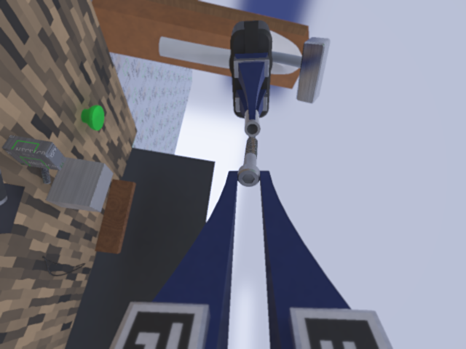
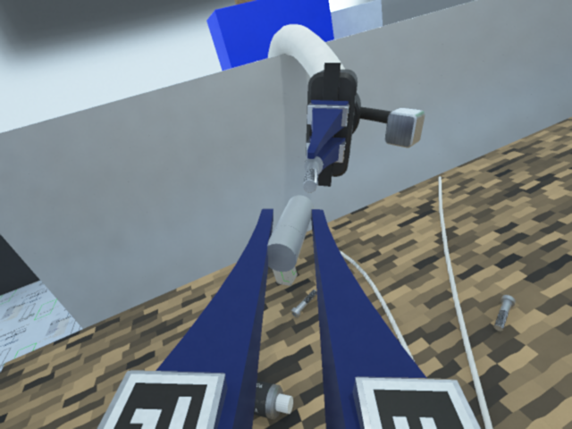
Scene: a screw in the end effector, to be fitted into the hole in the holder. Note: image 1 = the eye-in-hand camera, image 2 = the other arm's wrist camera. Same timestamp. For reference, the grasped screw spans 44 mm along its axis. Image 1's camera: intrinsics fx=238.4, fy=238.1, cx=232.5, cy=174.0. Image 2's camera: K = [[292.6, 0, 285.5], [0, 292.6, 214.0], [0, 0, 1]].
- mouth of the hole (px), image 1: (252, 129)
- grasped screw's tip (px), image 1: (252, 141)
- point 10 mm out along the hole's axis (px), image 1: (252, 133)
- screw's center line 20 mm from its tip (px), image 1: (250, 156)
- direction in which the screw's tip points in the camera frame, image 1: [0.11, -0.57, 0.81]
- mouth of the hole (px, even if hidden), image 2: (300, 207)
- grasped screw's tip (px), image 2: (309, 186)
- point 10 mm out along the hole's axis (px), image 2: (304, 198)
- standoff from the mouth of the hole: 26.6 mm
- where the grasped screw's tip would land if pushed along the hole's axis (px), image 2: (300, 208)
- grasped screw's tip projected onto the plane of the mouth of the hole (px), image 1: (251, 129)

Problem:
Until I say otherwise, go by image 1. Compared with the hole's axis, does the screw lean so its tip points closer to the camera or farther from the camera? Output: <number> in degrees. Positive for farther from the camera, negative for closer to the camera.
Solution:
-5

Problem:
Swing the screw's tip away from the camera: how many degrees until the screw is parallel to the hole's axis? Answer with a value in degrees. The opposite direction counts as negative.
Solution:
+5

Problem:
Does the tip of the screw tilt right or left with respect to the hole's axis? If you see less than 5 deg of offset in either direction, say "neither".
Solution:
neither

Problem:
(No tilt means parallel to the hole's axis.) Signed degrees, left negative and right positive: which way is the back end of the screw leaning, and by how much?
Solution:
-4°

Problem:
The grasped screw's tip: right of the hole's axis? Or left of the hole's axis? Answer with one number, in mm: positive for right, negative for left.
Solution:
-0.4

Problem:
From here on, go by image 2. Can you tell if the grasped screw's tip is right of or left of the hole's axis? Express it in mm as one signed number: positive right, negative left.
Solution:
+0.2
